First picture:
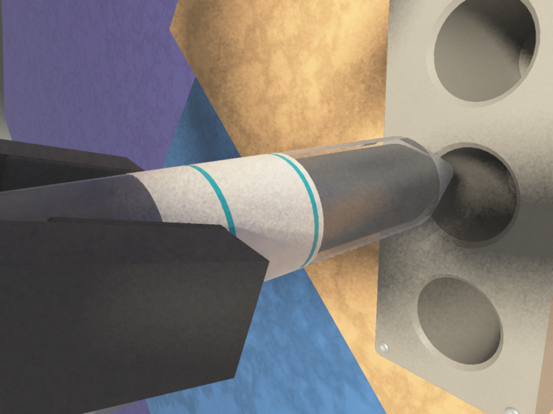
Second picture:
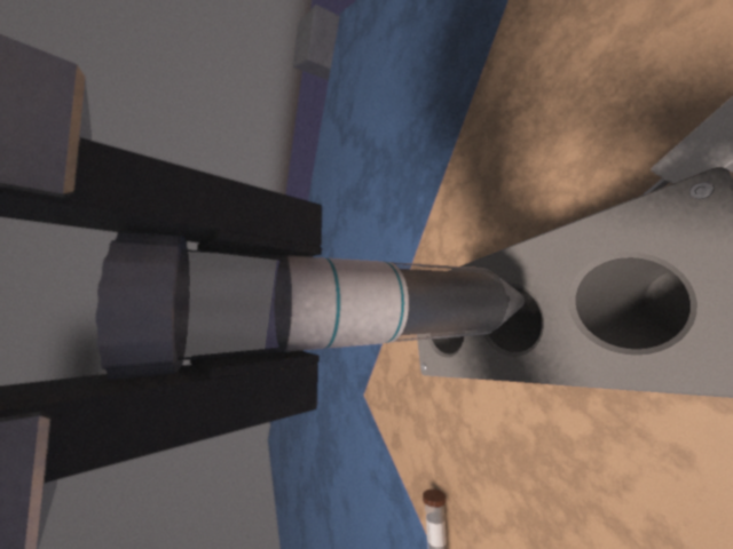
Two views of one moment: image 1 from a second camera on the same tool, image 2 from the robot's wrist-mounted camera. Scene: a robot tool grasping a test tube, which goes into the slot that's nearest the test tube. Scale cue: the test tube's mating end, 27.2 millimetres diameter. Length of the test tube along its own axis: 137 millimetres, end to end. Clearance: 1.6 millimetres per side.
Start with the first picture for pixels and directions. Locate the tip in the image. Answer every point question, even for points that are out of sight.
[443, 171]
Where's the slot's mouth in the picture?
[464, 196]
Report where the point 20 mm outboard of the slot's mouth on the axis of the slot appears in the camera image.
[427, 206]
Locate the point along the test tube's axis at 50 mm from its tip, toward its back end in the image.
[336, 198]
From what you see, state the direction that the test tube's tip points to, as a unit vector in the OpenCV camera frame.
[0.78, -0.18, 0.60]
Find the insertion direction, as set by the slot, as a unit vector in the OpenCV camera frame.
[0.78, -0.17, 0.60]
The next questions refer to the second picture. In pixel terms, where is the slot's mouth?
[507, 319]
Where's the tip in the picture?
[517, 300]
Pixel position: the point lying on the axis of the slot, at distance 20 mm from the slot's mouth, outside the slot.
[476, 320]
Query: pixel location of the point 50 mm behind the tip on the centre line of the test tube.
[428, 301]
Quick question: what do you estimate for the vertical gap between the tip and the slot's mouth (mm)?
0.2 mm
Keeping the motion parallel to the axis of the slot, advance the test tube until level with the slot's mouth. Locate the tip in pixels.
[517, 300]
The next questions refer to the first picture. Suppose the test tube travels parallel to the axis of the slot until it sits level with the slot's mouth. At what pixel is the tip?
[444, 171]
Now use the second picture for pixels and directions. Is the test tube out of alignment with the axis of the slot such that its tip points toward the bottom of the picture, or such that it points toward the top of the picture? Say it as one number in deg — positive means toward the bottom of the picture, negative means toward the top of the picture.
-1
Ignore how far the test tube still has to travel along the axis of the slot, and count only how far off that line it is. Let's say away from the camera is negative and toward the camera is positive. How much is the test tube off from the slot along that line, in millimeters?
+5.7 mm
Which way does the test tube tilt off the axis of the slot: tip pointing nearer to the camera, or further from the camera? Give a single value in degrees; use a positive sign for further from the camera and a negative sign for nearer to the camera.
-1
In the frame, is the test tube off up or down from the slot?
up
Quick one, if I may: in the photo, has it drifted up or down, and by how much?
Up, 8.4 mm
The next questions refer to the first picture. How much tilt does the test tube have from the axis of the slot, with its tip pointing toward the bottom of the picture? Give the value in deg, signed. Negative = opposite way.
-1
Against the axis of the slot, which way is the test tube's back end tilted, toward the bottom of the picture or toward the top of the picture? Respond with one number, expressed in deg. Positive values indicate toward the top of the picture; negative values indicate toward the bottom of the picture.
-1
